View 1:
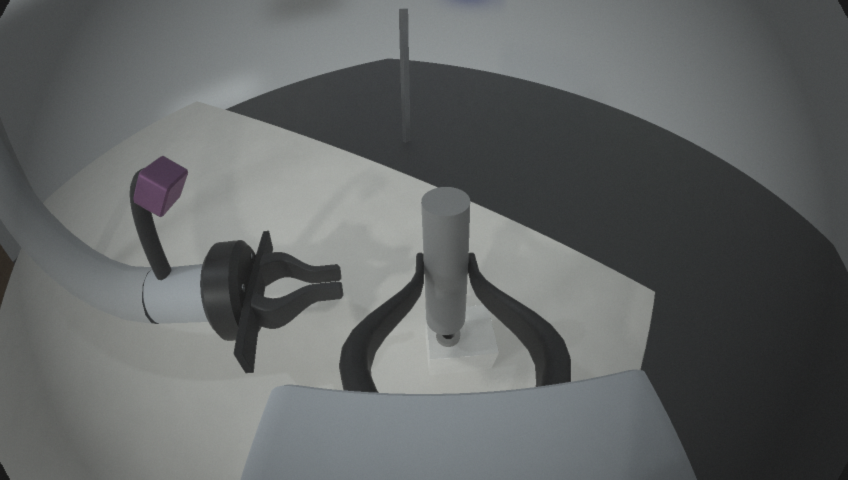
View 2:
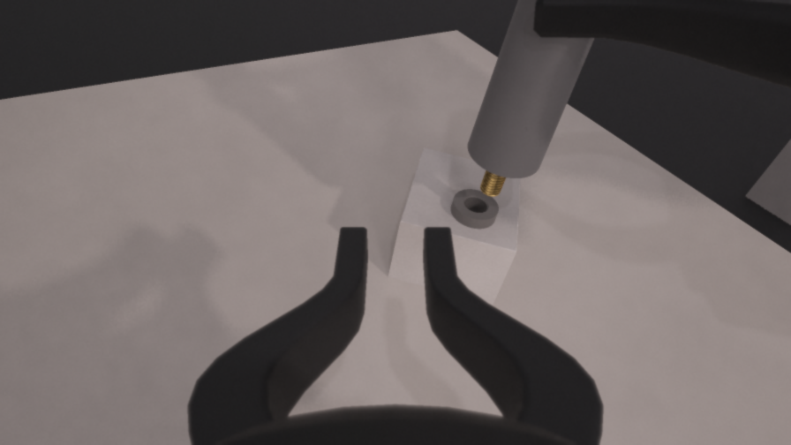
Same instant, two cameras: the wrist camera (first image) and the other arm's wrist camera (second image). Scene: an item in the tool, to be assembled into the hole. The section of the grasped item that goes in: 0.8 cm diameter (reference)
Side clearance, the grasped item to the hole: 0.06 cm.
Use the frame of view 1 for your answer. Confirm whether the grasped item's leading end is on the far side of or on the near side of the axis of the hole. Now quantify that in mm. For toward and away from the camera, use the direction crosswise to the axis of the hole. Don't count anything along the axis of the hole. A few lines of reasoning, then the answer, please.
View 1: bottom at (445, 330), hole at (448, 333)
View 2: bottom at (489, 189), hole at (476, 204)
Let g be the gap along the axis, d the offset away from view 1's camera, and s the offset to the right in view 1
s ≈ -2.4 mm
In view 1 it looks 2.2 mm out along the axis: 0.49 g + 0.87 d + 0.01 s = 2.2
In view 2 it looks 6.6 mm out along the axis: 0.79 g + 0.08 d + 0.61 s = 6.6
Solving: g = 10.6 mm, d = -3.4 mm
Answer: 3.4 mm to the near side
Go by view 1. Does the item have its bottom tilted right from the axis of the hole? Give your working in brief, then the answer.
Bottom at (445, 330)
50 mm back along its center line: (445, 289)
If it were straight, that would be at (450, 287)
The difference has a component of 4.3 px left
At about 1.72 px/mm, that's 4.3 / 1.72 = 2.5 mm
Its back end leans asin(2.5 / 50) = 3° that way, so its bottom points right
Answer: Yes
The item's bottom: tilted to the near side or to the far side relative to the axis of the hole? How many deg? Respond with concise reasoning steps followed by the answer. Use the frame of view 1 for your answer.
Bottom at (445, 330)
50 mm back along its center line: (445, 289)
If it were straight, that would be at (450, 287)
The difference has a component of 1.6 px to the near side
At about 1.35 px/mm, that's 1.6 / 1.35 = 1.2 mm
Its back end leans asin(1.2 / 50) = 1° that way, so its bottom points to the far side
Answer: 1 degree to the far side
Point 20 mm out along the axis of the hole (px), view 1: (450, 319)
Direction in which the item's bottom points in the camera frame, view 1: [0.05, 0.72, 0.69]
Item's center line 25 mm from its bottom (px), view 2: (510, 135)
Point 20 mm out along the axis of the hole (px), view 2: (490, 163)
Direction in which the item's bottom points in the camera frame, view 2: [-0.15, 0.68, 0.71]
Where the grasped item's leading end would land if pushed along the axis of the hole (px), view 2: (482, 210)
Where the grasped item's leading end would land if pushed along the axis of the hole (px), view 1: (444, 337)
